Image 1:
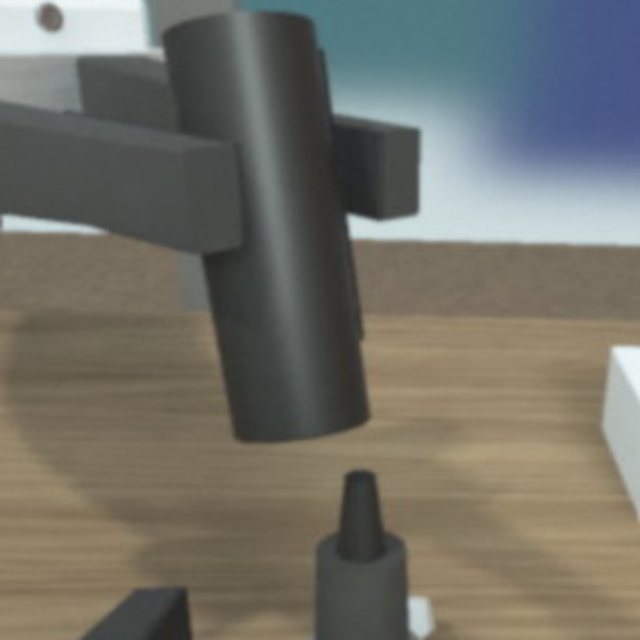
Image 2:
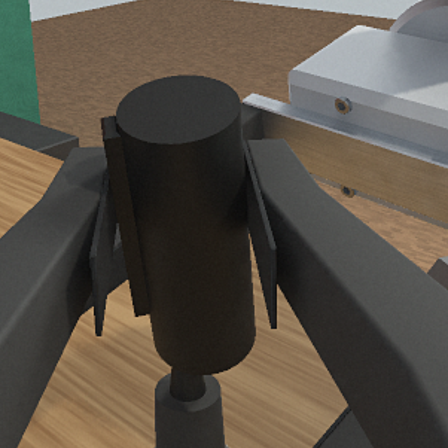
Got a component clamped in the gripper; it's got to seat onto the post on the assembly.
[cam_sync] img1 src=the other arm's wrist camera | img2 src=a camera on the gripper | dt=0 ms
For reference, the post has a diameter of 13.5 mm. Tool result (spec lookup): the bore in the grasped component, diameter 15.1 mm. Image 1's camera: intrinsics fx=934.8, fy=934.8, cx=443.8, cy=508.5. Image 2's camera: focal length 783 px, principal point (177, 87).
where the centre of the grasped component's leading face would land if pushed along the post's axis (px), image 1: (305, 466)
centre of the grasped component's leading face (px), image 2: (204, 333)
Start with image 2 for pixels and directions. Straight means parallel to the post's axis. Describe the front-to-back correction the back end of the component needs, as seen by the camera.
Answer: Leaning away from the camera
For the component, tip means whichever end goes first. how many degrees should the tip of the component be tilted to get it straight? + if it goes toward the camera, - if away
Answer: +15°
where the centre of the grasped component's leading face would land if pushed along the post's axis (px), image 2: (205, 360)
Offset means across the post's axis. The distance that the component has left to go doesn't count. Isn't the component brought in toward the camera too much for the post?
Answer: Yes
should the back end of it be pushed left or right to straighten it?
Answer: right
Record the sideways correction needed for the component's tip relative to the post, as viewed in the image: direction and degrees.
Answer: Left, 3°
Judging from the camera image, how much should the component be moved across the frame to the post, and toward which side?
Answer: 3.3 mm toward the left
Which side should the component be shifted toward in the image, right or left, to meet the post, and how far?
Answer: Left, 3.3 mm
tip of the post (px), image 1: (360, 476)
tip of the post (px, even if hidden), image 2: (185, 337)
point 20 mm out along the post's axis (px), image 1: (358, 323)
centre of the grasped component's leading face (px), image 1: (303, 428)
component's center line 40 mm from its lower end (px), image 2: (182, 142)
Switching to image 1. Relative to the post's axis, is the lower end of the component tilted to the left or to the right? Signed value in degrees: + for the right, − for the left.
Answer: 7
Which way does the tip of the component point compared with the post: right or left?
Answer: Right
